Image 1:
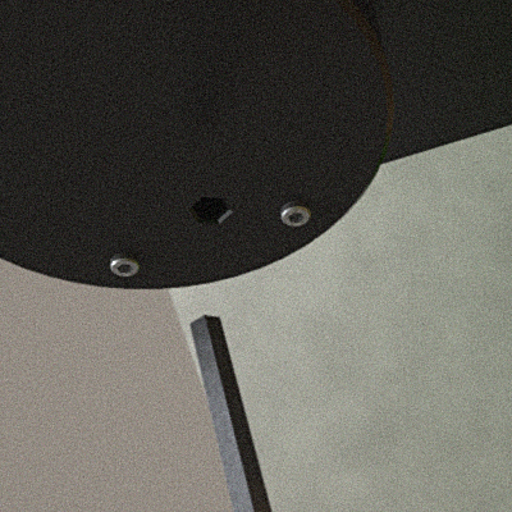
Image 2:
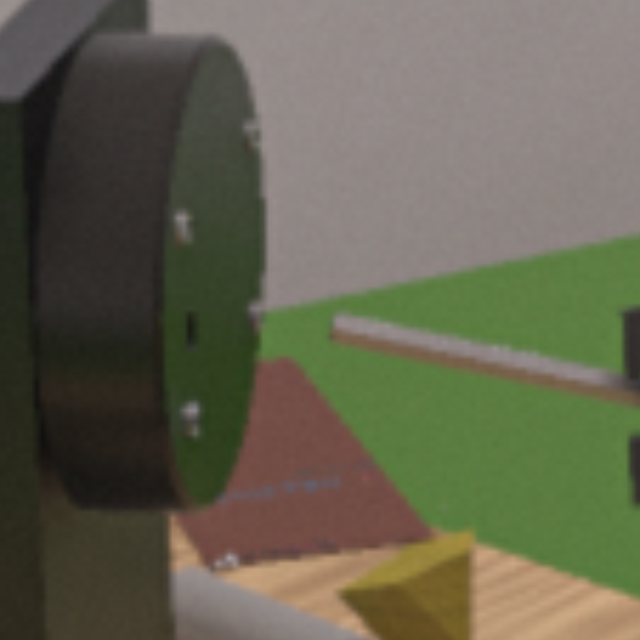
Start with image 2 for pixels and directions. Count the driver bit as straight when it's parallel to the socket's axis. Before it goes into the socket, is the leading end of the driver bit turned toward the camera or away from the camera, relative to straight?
toward
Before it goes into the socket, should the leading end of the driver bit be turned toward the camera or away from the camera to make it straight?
away
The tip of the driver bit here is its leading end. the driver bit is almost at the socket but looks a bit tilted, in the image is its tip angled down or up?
its tip is angled up.
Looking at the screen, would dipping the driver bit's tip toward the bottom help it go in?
Yes
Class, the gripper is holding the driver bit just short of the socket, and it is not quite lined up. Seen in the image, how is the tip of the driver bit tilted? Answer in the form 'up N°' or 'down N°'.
up 10°
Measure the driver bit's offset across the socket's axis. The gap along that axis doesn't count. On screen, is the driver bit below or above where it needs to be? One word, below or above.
above
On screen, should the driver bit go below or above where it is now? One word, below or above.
below
